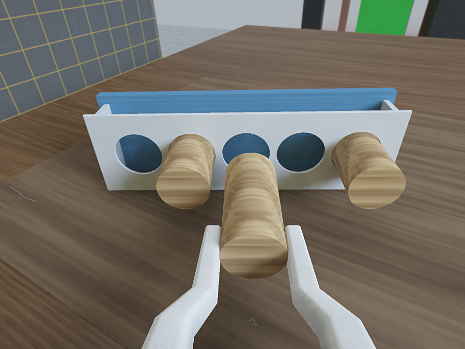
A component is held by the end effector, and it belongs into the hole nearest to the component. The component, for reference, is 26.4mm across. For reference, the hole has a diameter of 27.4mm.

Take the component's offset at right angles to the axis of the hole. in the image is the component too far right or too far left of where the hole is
too far right
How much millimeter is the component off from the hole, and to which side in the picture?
2.2 mm to the right
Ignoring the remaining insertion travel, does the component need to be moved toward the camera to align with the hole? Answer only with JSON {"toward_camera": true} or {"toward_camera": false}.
{"toward_camera": true}
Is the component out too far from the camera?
Yes
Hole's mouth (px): (245, 154)
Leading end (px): (250, 173)
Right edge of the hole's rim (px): (269, 153)
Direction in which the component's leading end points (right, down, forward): [0.03, -0.58, 0.81]
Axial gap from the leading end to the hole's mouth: 16.0 mm
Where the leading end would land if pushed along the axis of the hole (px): (249, 157)
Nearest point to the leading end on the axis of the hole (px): (246, 170)
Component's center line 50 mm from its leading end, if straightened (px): (253, 247)
